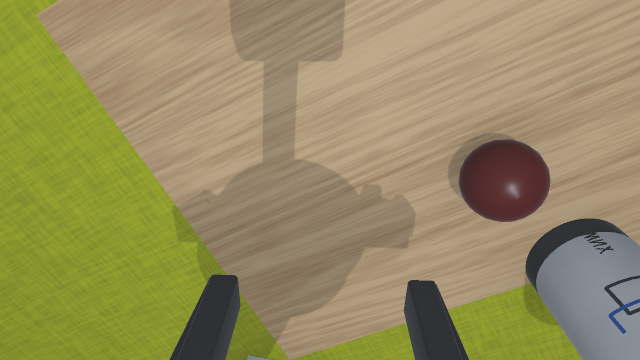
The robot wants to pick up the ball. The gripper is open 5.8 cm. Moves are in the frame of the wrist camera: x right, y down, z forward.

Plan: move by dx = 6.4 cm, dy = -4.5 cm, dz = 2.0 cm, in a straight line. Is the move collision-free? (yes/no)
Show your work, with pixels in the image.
Path of the gripper's tip: [322, 293] to [480, 166]
Height above the table: 10.5 cm to 6.5 cm
Nothing is in the way.
Answer: yes
